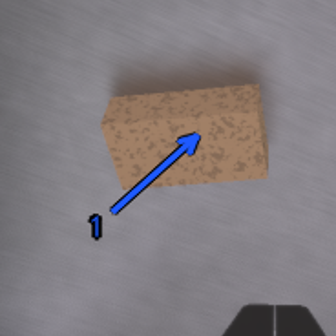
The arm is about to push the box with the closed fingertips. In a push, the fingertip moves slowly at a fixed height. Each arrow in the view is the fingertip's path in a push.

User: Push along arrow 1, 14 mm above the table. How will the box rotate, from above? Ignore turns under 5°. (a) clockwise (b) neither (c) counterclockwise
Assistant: a
